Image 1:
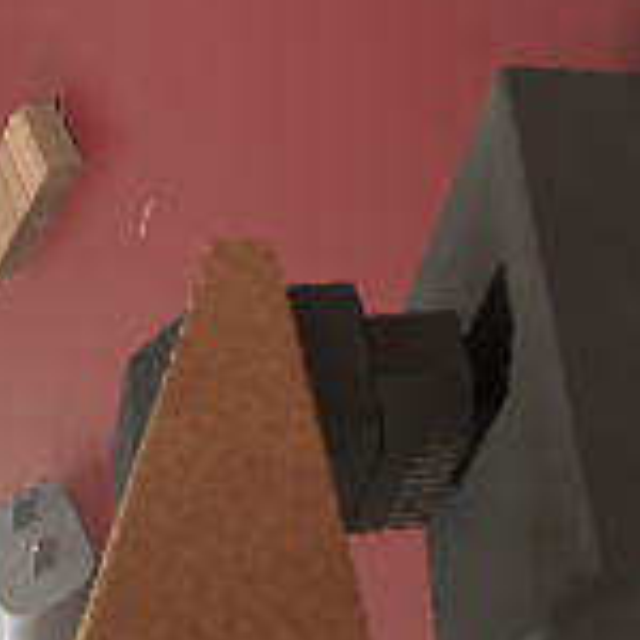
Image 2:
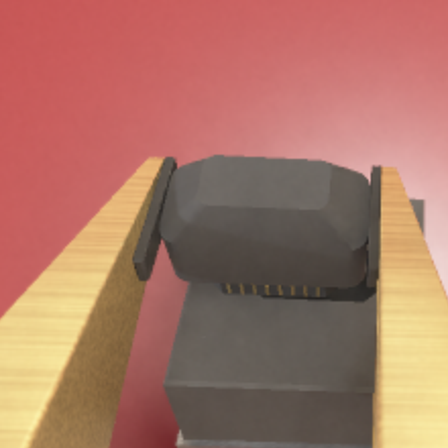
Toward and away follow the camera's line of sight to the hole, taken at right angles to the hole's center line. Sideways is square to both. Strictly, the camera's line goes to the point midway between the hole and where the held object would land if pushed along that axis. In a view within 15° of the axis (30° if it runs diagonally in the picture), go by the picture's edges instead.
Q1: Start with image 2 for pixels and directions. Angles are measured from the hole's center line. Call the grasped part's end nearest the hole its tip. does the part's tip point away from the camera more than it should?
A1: yes
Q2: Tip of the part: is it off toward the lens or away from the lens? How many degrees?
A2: Away from the lens, 6°
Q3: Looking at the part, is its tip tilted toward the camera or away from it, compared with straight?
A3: away
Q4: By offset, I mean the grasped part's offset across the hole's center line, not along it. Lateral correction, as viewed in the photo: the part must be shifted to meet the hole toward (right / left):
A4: Right
